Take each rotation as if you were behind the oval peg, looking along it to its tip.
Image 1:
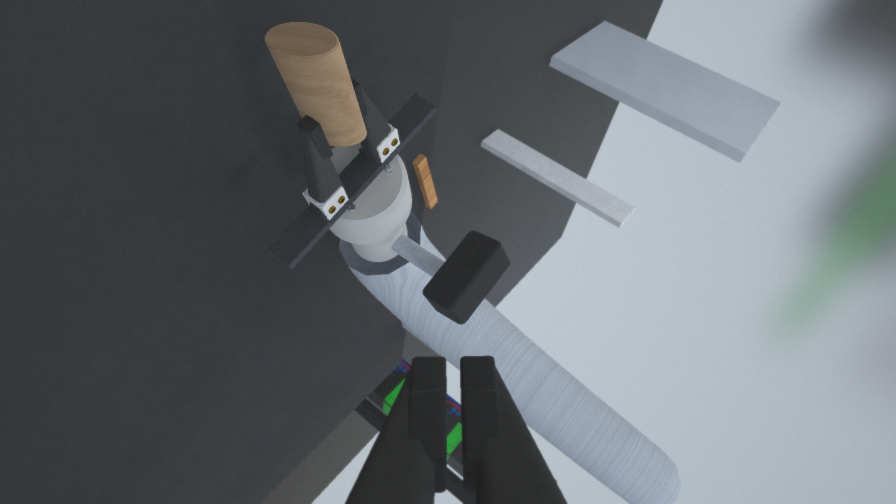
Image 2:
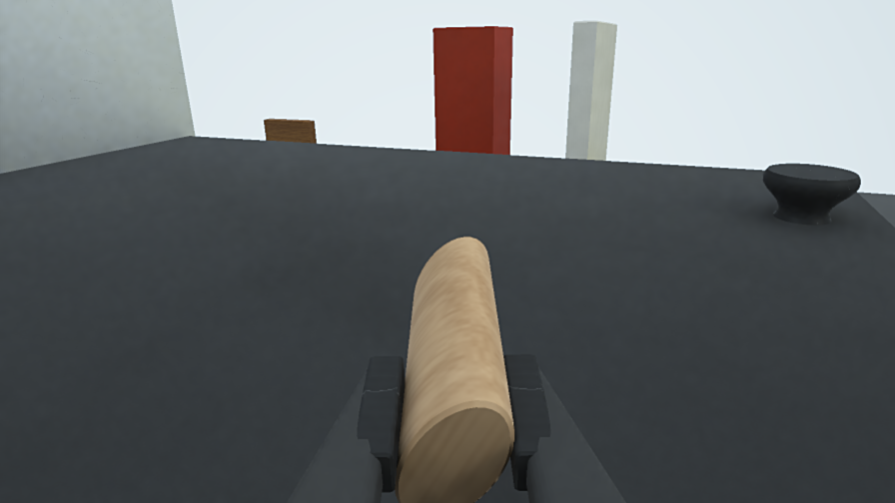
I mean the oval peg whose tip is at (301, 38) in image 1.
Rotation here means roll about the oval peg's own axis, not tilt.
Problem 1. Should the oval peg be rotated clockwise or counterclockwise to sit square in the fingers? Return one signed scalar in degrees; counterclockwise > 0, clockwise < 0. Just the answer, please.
+27
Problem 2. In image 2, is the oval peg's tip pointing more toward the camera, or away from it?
Away
